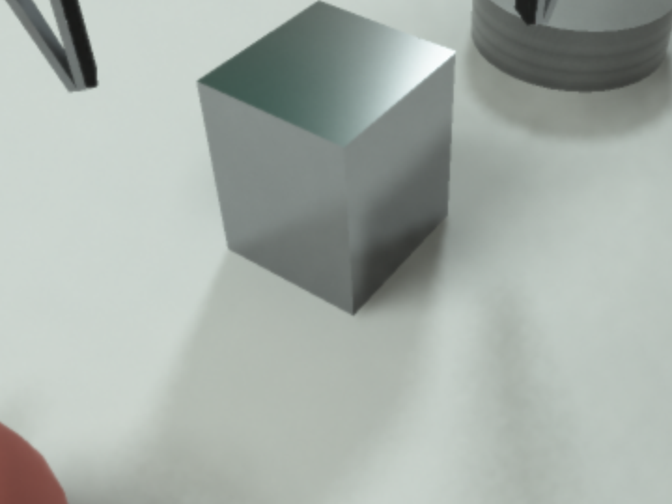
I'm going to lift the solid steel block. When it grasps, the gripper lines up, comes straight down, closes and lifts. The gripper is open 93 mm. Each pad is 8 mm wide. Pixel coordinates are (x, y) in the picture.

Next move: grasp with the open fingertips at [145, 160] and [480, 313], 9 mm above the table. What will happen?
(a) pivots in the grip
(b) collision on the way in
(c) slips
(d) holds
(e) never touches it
d
